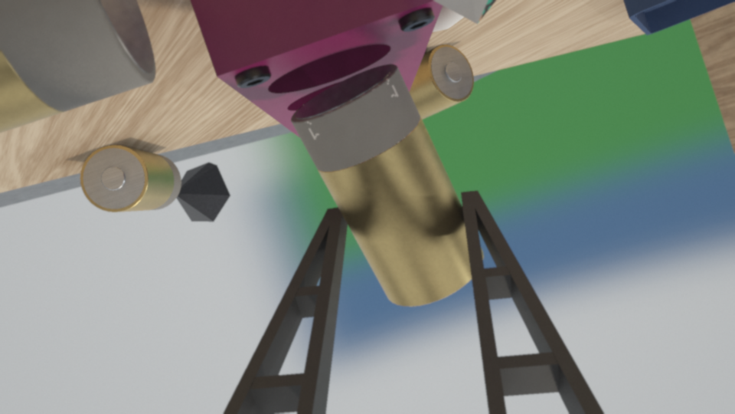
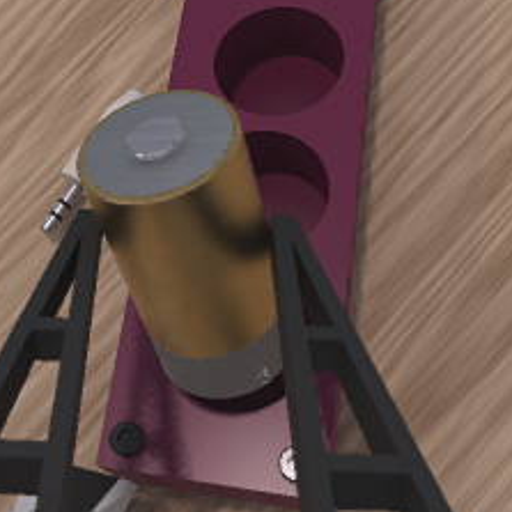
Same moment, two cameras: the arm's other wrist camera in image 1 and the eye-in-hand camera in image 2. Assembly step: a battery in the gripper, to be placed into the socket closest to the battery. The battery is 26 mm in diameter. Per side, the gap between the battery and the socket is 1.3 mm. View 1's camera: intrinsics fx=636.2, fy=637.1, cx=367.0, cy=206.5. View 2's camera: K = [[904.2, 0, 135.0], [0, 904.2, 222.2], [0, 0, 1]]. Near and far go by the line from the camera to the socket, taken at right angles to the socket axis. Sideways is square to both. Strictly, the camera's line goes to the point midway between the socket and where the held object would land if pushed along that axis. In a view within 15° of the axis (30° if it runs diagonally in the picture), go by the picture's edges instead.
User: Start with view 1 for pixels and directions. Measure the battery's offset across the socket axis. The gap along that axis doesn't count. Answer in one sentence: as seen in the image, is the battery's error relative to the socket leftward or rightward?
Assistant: Its error is rightward.
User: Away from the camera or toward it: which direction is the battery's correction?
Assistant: Away from the camera.
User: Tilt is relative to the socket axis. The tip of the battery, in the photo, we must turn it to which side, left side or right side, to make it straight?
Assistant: right
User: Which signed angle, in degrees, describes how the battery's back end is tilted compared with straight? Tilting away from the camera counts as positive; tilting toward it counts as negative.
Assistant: +20°
